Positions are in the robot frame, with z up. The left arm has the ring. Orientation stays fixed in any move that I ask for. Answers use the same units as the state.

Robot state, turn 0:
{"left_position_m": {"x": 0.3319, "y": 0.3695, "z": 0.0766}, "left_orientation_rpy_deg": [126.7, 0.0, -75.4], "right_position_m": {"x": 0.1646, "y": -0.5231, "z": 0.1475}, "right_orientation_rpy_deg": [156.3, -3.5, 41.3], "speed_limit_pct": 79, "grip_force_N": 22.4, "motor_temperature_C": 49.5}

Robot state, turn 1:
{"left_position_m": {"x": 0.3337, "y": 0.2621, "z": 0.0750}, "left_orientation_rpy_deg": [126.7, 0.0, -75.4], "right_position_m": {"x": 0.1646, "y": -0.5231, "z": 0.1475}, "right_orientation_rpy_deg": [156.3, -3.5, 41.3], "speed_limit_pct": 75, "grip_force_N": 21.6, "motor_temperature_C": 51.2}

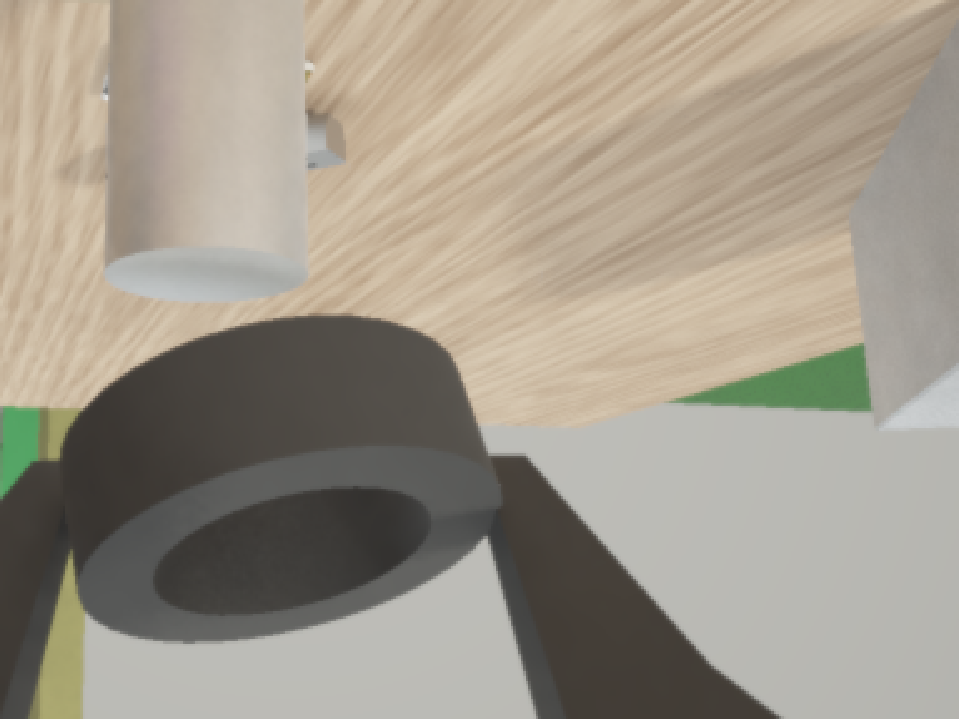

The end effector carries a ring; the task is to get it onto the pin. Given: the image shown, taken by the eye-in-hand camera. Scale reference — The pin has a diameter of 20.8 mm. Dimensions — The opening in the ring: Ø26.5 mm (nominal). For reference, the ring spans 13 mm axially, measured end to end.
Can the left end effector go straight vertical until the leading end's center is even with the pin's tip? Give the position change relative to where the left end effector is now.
{"x": 0.0000, "y": 0.0000, "z": -0.0160}
